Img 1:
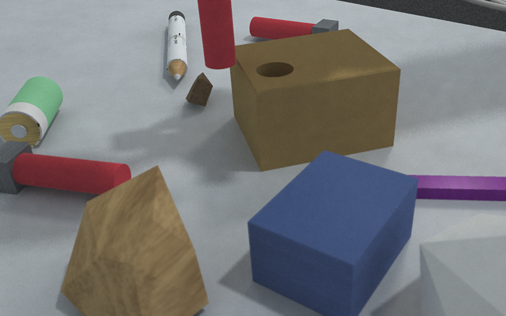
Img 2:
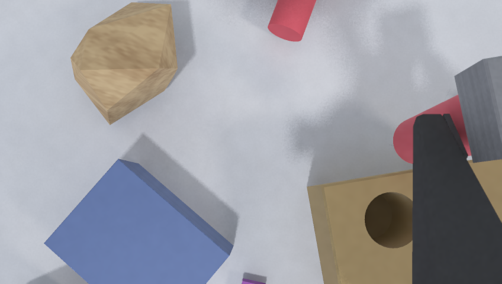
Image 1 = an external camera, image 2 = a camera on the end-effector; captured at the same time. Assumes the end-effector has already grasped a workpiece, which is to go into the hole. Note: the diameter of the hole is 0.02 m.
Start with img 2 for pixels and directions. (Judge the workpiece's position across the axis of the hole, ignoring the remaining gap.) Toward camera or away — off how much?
10.6 mm away from the camera.
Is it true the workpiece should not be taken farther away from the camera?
Yes
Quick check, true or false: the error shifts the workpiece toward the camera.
False
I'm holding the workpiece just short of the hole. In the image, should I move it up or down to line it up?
down
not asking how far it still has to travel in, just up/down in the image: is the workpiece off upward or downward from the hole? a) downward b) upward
b
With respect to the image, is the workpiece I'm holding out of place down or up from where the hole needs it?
up
